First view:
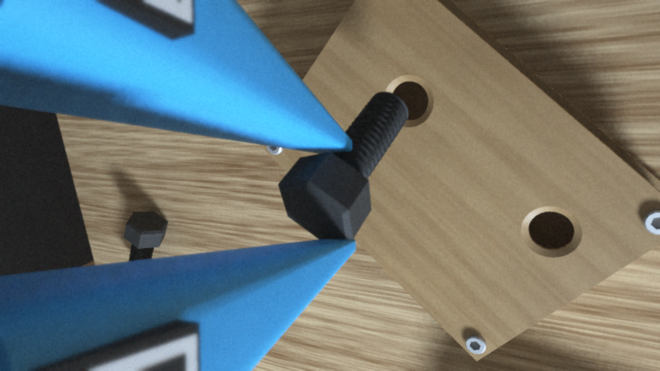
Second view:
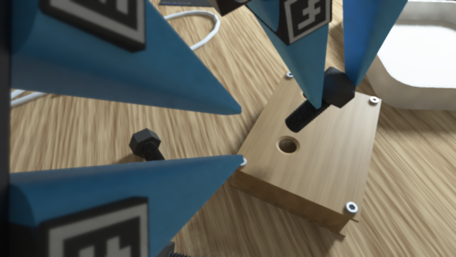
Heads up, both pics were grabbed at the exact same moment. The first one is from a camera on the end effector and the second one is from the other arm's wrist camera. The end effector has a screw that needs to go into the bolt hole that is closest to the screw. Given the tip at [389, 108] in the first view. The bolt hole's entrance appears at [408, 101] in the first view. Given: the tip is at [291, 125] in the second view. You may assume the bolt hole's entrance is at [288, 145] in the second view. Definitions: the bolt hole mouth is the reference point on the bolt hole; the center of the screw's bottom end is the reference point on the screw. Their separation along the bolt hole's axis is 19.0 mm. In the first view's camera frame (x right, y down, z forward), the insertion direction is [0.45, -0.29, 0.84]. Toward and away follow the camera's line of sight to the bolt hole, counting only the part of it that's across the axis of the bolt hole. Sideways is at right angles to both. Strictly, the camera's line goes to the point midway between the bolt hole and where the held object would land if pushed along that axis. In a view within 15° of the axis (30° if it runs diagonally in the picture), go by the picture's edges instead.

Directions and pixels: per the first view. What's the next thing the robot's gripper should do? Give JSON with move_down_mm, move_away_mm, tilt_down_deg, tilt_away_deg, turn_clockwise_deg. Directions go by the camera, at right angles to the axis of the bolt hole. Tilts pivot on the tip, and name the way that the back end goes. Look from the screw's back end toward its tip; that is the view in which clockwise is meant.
{"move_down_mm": 0.3, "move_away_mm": 0.9, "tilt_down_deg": -22, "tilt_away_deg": -19, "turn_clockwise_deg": 0}
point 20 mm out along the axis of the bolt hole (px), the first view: [386, 111]
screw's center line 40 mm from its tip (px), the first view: [317, 209]
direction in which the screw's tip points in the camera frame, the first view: [0.49, -0.68, 0.54]
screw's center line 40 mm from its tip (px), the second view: [340, 82]
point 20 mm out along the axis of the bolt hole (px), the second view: [293, 125]
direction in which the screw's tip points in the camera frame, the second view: [-0.50, 0.56, 0.66]
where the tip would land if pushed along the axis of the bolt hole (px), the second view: [286, 144]
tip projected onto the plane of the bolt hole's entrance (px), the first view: [410, 99]
